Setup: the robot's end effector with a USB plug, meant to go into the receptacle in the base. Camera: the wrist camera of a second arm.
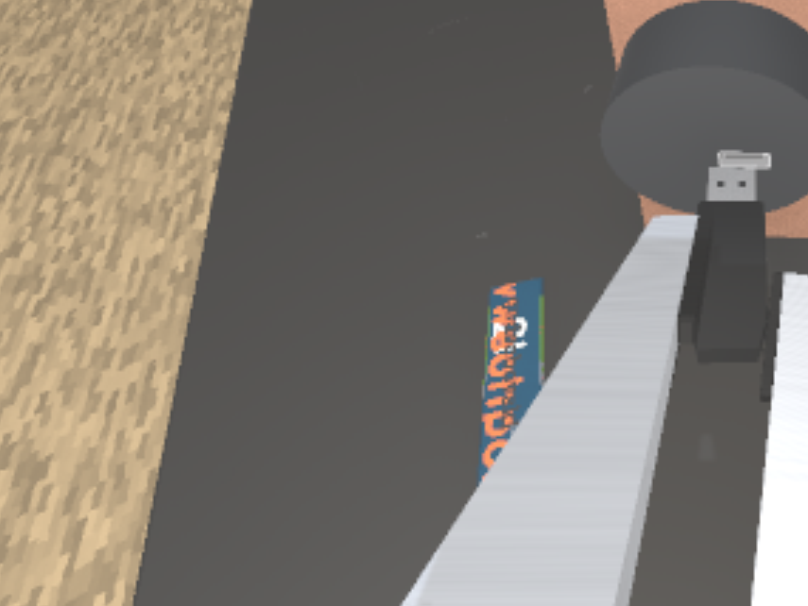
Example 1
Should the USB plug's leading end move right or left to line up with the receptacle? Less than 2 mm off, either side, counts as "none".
right
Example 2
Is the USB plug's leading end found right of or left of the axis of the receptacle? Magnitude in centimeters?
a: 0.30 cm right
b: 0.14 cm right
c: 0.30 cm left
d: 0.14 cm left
c
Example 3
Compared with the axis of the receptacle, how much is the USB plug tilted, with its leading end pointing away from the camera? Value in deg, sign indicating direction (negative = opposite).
+5
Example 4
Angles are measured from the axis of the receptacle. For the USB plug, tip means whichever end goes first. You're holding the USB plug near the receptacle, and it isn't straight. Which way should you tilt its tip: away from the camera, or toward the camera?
toward
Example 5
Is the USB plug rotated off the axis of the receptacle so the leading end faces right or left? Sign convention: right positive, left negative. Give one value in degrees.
-4
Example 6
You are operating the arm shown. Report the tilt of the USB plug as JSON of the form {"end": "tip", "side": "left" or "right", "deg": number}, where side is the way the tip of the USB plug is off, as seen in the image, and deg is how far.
{"end": "tip", "side": "left", "deg": 4}
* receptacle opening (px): (744, 160)
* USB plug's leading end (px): (731, 172)
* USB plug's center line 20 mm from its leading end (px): (730, 236)
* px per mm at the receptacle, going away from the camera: 2.4
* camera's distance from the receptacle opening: 18.6 cm
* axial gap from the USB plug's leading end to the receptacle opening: 0.21 cm
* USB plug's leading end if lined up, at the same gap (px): (743, 166)
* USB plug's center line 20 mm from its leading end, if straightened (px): (724, 240)
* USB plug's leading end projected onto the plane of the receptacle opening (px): (732, 166)
